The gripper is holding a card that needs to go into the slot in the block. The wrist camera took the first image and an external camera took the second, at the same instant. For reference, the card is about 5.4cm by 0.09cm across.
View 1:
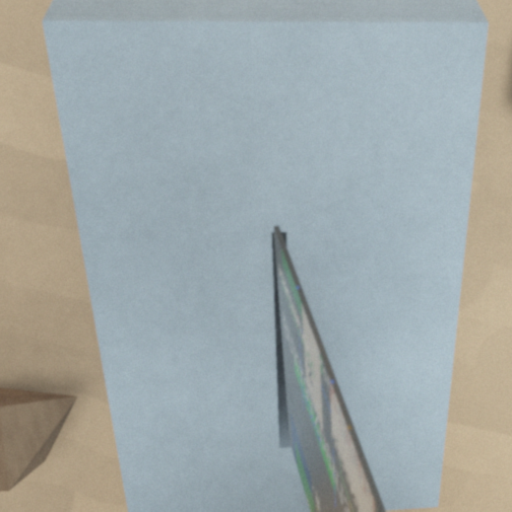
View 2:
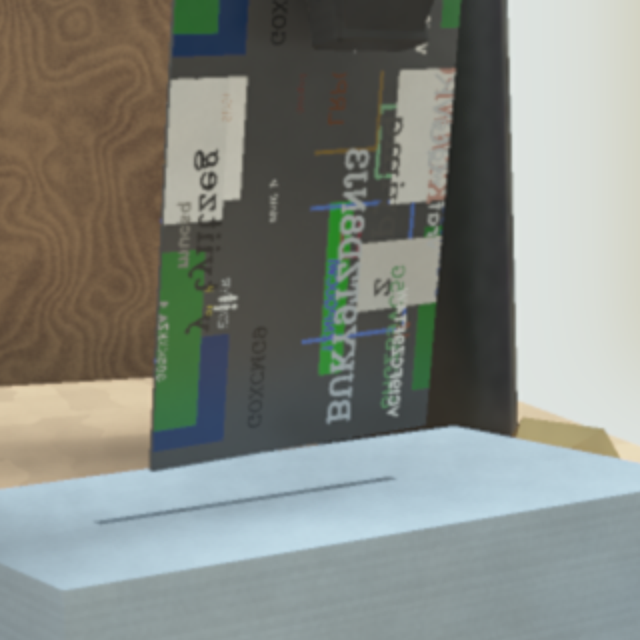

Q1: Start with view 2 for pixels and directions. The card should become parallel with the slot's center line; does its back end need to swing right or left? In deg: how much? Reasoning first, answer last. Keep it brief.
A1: Tip at (293, 447)
50 mm back along its center line: (313, 143)
If it were straight, that would be at (285, 137)
The difference has a component of 27.6 px right
At about 6.32 px/mm, that's 27.6 / 6.32 = 4.4 mm
Its back end leans asin(4.4 / 50) = 5° that way, so its tip points left
Answer: 5° left
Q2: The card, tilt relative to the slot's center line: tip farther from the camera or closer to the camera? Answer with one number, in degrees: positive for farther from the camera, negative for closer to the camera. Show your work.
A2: If it were straight, the card would be seen about 80° from end-on
It's seen about 71° from end-on
Its back end leans 80 - 71 = 9° closer to the camera, so its tip points farther from the camera
Answer: +9
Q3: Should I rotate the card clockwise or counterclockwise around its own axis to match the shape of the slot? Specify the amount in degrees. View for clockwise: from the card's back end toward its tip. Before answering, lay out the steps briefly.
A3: Across its tip, its midline runs from (157, 470) to (417, 425)
Matched to the slot, that would run from (154, 468) to (420, 427)
So it's rolled about 2° counterclockwise
Answer: 2° clockwise
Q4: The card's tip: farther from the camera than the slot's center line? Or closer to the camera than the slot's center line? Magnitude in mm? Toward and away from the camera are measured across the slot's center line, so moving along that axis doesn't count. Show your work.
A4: View 2: tip at (293, 447), slot at (252, 499)
View 1: tip at (284, 343), slot at (282, 348)
Let g be the gap along the axis, d the offset away from view 2's camera, and s the offset to the right in view 2
s ≈ 6.9 mm
In view 2 it looks 8.2 mm out along the axis: 0.98 g + 0.2 d = 8.2
In view 1 it looks 0.4 mm across the axis (right is positive): -0.85 d + 0.53 s = 0.4
Solving: g = 7.6 mm, d = 3.8 mm
Answer: 3.8 mm farther
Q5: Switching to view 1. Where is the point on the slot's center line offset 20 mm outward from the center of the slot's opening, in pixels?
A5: (284, 421)
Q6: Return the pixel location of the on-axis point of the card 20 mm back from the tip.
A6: (309, 418)
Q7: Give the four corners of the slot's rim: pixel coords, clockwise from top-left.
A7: (271, 232), (286, 231), (292, 447), (279, 448)
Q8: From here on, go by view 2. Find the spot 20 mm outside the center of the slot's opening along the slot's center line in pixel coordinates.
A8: (248, 375)
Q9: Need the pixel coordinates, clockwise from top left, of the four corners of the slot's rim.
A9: (91, 521), (389, 476), (398, 478), (100, 524)
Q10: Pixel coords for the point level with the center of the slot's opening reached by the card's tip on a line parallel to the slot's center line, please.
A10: (294, 493)
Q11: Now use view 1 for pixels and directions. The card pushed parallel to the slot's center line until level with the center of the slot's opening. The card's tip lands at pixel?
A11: (283, 317)
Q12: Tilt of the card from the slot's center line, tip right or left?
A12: Left
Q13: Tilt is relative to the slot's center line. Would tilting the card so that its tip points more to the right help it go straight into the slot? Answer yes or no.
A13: yes
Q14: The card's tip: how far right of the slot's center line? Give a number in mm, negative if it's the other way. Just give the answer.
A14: +0.4
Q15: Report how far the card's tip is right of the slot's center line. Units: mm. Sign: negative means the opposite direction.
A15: +0.4
